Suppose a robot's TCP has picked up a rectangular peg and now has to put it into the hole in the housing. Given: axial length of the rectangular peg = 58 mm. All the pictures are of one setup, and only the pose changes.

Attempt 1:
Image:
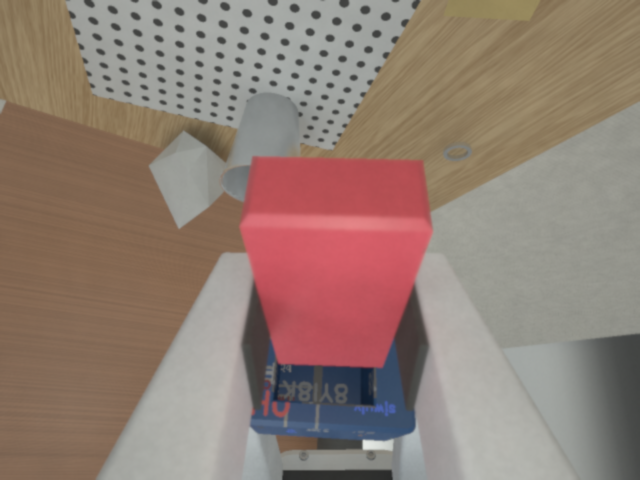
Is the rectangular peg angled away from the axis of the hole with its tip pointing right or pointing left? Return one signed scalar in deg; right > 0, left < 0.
3
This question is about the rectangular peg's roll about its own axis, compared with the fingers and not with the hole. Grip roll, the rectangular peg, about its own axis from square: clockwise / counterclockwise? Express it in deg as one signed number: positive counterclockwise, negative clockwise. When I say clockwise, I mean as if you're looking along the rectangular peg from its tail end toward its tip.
-2
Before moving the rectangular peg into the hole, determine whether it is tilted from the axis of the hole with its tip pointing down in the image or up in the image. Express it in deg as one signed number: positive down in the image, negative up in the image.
5
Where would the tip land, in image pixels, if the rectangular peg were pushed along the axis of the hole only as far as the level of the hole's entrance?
[325, 359]
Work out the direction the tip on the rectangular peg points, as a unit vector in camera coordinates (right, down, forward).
[0.01, 0.57, 0.82]

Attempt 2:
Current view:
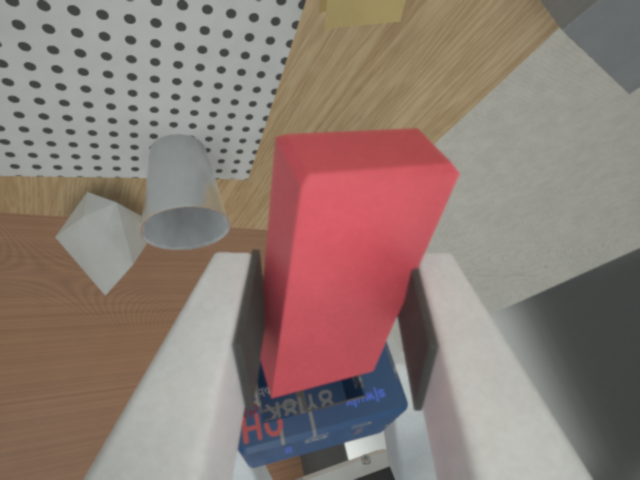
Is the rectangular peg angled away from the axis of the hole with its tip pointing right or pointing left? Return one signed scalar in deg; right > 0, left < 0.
-2
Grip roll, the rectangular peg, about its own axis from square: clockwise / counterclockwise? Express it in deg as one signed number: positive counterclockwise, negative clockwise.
20
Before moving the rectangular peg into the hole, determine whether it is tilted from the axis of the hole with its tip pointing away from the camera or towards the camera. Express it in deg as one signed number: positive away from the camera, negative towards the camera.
-14
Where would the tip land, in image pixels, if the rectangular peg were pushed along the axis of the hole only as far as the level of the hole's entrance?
[310, 385]
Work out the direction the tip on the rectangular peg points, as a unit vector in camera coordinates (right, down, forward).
[-0.15, 0.73, 0.66]

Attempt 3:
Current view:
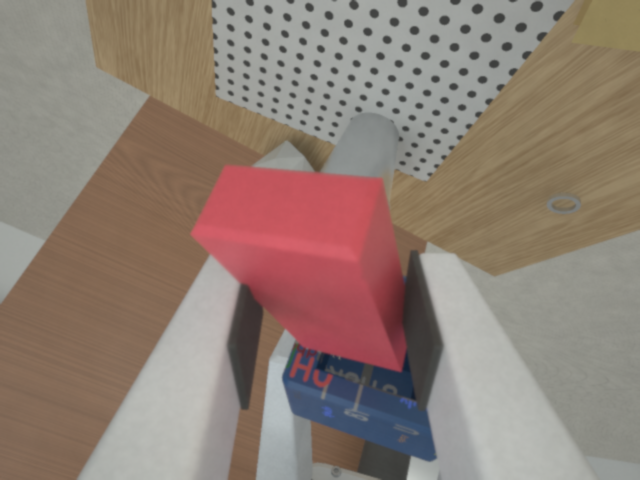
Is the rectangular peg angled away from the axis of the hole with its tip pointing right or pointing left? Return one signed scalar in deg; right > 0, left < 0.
13
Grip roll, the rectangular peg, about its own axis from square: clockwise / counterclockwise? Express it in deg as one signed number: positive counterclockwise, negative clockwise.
-17
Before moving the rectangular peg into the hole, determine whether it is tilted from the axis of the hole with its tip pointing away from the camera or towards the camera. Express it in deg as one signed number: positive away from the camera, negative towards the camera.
7
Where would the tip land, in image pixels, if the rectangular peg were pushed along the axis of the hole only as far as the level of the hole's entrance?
[355, 347]
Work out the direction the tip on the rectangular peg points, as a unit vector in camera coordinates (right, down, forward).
[0.25, 0.50, 0.83]

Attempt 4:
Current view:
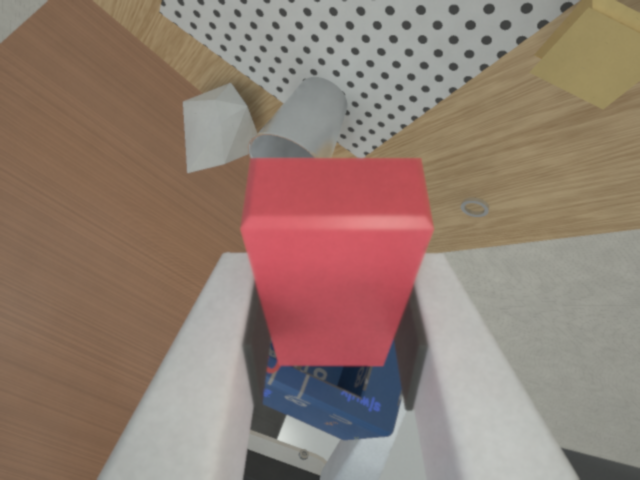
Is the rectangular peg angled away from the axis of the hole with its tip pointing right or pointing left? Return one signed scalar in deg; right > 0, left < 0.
17
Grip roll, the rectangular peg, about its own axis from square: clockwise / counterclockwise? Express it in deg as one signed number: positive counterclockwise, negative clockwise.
0
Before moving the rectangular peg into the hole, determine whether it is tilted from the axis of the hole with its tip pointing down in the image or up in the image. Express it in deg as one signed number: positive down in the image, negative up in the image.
7
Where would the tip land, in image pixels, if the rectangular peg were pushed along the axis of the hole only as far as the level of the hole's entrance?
[317, 351]
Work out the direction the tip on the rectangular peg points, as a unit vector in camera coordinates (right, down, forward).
[0.01, 0.57, 0.82]

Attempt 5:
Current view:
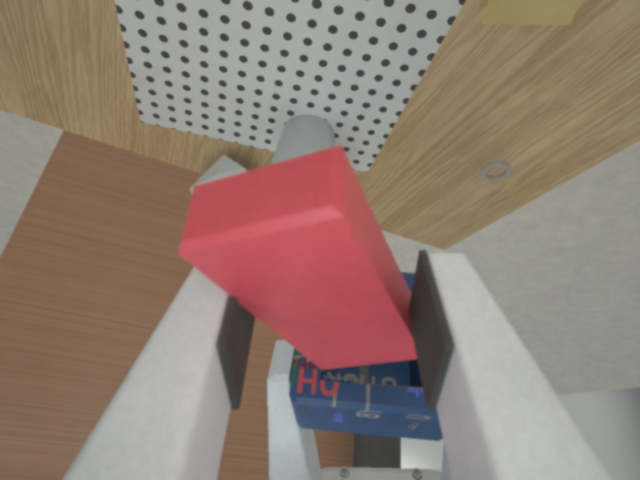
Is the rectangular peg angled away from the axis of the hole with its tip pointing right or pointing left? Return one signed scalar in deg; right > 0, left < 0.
20
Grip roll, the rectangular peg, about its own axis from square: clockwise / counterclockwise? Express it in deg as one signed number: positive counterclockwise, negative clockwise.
0
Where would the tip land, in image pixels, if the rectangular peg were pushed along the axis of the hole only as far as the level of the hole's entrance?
[366, 356]
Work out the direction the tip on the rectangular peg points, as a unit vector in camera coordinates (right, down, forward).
[0.36, 0.53, 0.76]

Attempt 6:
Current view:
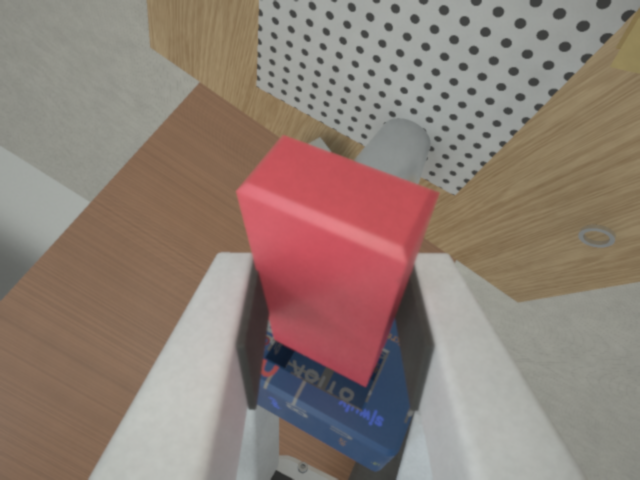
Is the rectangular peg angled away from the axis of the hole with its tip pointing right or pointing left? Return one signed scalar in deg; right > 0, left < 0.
0
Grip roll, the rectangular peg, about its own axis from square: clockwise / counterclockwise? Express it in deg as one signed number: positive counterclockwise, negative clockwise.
-27
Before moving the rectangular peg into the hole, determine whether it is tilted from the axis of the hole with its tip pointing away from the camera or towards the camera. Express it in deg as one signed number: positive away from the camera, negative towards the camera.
0
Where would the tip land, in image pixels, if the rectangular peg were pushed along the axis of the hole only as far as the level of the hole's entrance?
[329, 353]
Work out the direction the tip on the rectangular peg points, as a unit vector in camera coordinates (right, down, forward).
[0.00, 0.56, 0.83]

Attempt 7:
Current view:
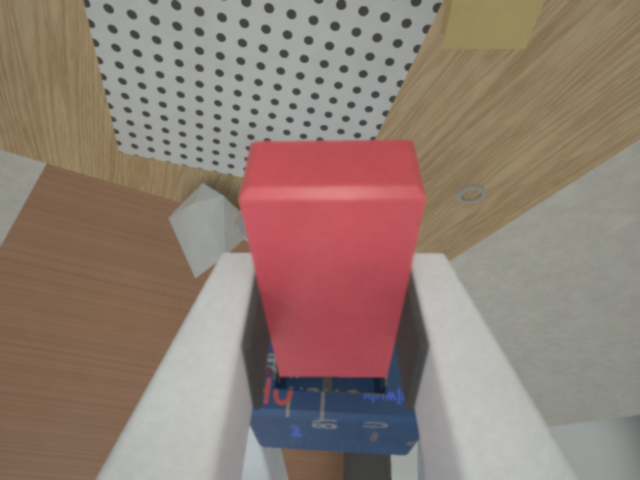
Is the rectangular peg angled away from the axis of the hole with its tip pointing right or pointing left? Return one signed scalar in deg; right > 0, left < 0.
1
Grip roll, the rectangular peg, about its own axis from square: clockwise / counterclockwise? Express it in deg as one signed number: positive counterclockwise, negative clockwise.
0
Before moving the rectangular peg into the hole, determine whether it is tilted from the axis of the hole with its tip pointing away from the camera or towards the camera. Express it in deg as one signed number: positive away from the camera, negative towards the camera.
-3
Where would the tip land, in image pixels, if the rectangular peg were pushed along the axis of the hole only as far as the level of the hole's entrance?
[332, 368]
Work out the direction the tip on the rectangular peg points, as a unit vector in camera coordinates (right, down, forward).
[0.02, 0.67, 0.74]

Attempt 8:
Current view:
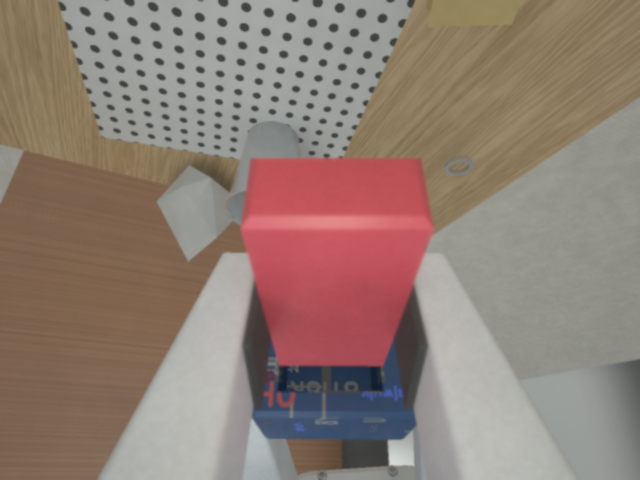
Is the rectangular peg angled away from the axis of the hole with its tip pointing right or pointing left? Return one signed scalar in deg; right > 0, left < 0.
0
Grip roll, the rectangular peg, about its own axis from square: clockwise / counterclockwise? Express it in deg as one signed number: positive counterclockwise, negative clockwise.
0
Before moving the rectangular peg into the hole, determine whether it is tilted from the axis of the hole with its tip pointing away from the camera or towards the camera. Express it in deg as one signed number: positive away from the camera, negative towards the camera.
0
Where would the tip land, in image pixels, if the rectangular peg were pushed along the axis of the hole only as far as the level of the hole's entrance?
[330, 360]
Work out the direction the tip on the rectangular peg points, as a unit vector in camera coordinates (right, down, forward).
[0.01, 0.57, 0.82]
